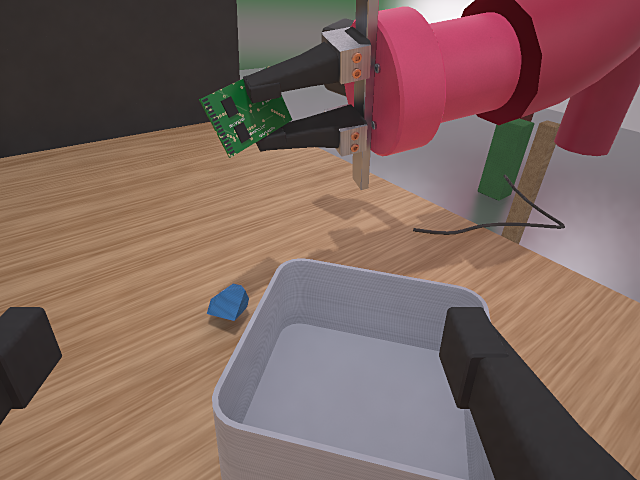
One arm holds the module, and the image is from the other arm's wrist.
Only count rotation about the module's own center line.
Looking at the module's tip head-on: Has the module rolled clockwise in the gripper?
No
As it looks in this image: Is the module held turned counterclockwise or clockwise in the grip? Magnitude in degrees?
Counterclockwise, 29°
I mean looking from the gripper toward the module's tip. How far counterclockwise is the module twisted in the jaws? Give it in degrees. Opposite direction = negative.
-29
